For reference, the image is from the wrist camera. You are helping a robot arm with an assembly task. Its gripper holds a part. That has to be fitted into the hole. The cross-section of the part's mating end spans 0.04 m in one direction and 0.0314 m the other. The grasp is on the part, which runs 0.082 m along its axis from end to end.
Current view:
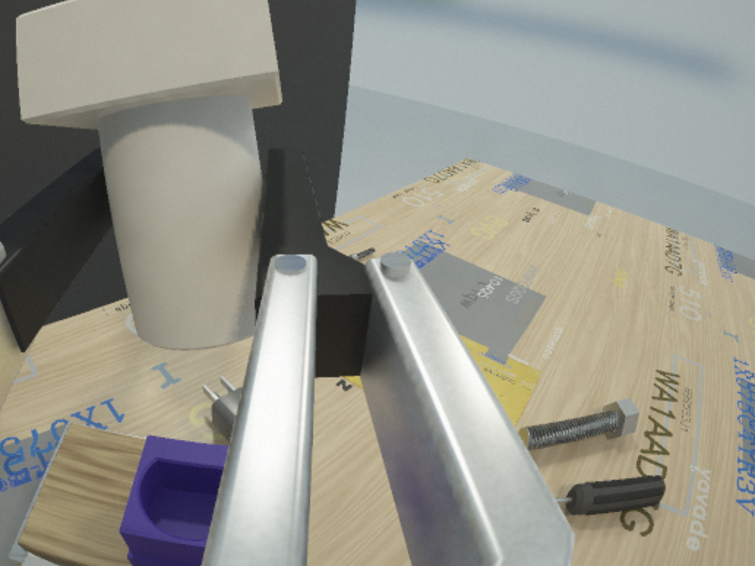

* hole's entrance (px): (194, 490)
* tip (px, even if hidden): (209, 320)
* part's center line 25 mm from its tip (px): (192, 231)
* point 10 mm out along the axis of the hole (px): (192, 478)
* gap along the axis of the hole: 76.0 mm
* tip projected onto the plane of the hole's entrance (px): (217, 463)

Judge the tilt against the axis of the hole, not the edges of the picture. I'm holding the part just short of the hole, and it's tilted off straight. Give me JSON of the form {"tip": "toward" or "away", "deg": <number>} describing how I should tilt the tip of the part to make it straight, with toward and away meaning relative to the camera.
{"tip": "away", "deg": 20}

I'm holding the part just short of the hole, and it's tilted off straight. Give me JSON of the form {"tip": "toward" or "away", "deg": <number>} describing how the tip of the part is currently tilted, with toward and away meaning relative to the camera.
{"tip": "toward", "deg": 20}

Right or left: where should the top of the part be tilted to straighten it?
right

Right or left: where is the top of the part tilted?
left

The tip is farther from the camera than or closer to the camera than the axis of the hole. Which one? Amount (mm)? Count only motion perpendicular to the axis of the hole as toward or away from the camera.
11.8 mm farther

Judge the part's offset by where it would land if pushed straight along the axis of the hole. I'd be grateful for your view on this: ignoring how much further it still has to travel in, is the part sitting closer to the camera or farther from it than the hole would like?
farther
